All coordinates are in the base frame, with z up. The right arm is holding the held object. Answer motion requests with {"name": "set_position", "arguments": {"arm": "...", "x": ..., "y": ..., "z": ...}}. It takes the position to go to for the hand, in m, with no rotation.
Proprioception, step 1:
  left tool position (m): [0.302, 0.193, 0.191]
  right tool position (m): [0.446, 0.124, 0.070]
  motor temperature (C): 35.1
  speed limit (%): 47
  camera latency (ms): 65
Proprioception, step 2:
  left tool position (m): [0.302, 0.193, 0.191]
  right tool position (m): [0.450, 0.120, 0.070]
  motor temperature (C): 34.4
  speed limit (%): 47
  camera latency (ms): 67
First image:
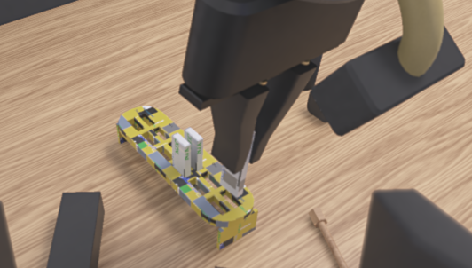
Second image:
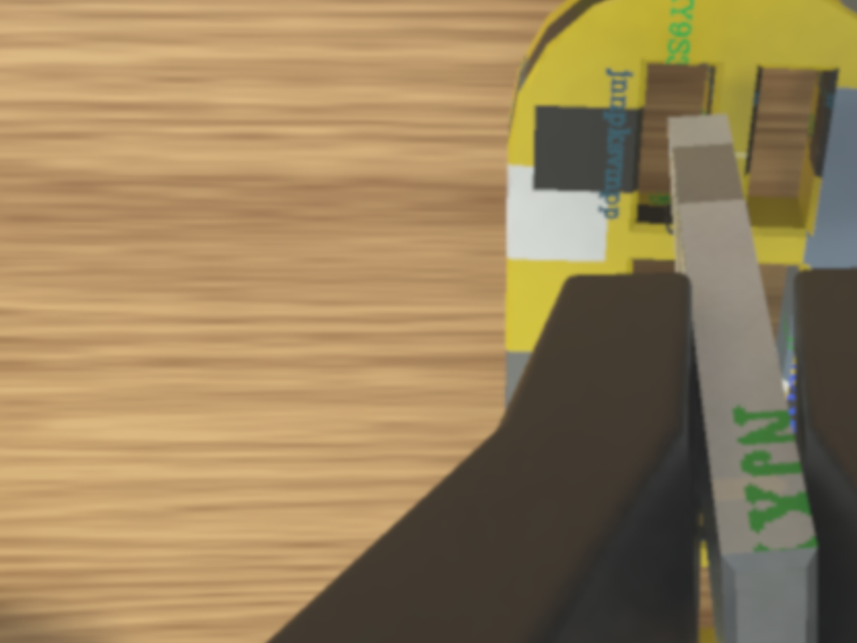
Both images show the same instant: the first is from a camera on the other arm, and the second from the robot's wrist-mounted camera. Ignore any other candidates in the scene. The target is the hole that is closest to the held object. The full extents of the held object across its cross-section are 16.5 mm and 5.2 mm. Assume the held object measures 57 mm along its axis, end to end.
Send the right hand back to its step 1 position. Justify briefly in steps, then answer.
Now at [0.450, 0.120, 0.070]
Move by [-0.004, 0.004, 0.000]
x: 0.450 - 0.004 = 0.446
y: 0.120 + 0.004 = 0.124
z: 0.070 + 0.000 = 0.070
Answer: {"name": "set_position", "arguments": {"arm": "right", "x": 0.446, "y": 0.124, "z": 0.070}}

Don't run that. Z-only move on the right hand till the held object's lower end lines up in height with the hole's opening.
{"name": "set_position", "arguments": {"arm": "right", "x": 0.450, "y": 0.120, "z": 0.060}}

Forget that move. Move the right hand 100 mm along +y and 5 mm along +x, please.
{"name": "set_position", "arguments": {"arm": "right", "x": 0.455, "y": 0.220, "z": 0.070}}
